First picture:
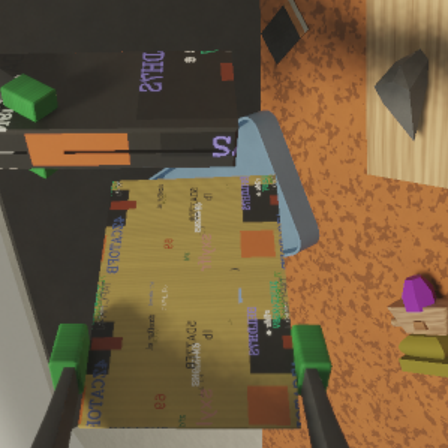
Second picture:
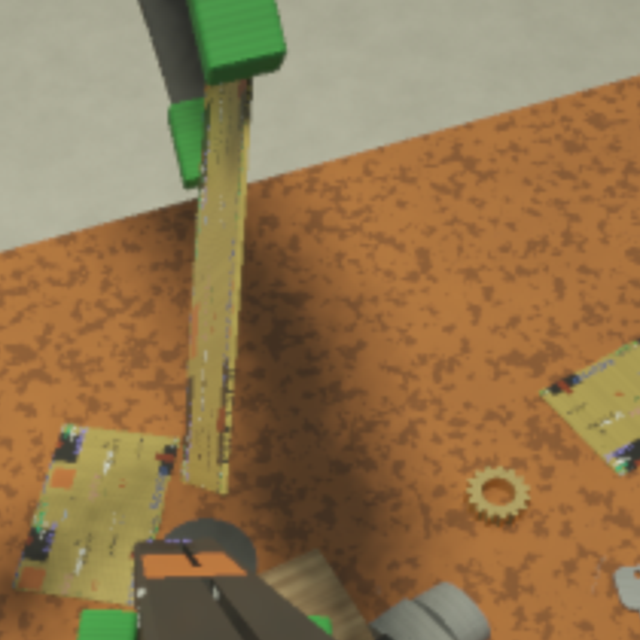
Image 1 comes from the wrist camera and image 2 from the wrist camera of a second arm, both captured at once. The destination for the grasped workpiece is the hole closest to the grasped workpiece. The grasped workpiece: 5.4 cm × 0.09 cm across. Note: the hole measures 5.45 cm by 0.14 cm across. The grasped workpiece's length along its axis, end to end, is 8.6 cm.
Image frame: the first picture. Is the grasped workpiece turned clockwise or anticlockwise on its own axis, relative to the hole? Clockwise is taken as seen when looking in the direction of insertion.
Anticlockwise

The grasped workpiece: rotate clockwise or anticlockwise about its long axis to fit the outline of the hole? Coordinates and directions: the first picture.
Clockwise

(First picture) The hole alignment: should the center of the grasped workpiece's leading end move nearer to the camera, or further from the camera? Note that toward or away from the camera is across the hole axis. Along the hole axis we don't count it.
Nearer

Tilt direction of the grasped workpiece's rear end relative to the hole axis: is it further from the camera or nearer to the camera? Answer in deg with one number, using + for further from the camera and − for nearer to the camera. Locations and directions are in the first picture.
4.9

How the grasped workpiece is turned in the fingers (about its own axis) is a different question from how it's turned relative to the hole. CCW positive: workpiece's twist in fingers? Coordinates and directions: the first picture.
+3.6°

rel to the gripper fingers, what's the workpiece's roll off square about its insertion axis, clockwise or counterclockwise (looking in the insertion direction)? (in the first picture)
counterclockwise

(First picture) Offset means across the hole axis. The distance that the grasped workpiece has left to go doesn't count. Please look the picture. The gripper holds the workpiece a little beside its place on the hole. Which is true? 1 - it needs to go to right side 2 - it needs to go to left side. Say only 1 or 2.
2

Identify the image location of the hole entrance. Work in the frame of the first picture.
(143, 151)

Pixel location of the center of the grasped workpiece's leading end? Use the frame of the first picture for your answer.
(193, 178)

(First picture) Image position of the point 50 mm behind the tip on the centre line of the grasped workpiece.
(190, 304)

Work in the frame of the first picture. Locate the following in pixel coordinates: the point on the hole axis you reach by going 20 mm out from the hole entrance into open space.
(139, 190)

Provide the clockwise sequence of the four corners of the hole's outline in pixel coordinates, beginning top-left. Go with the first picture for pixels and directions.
(66, 150), (221, 149), (220, 152), (66, 154)

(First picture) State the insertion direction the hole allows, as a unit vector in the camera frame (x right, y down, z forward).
[0.02, -0.77, 0.64]

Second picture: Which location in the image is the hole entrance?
(186, 551)

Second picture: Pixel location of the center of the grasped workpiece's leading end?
(200, 487)

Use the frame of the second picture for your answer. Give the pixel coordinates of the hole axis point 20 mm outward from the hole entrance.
(183, 427)

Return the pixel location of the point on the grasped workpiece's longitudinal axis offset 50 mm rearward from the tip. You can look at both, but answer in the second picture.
(218, 197)

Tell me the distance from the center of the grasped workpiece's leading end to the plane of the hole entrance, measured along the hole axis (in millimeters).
10.0 mm

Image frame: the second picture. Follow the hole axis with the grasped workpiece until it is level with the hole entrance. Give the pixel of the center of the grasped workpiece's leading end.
(201, 543)

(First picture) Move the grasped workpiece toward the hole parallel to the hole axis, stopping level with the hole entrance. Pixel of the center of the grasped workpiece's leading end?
(192, 159)

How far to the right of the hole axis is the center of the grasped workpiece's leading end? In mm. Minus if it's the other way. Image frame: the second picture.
2.6

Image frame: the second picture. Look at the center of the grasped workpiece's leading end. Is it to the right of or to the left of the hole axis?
Right

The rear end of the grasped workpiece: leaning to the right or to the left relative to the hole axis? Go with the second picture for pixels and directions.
Right

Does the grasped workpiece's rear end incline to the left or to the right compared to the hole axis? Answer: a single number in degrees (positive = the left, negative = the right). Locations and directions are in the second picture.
-4.9
